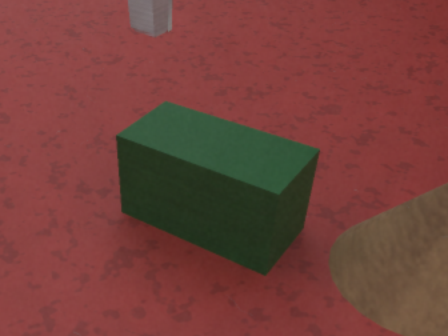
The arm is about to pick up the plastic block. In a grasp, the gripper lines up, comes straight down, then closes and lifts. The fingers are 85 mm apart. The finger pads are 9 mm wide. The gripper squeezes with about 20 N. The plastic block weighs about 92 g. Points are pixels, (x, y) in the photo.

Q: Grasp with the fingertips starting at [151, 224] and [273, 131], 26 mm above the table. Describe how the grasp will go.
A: It's held firmly, and lifts cleanly.
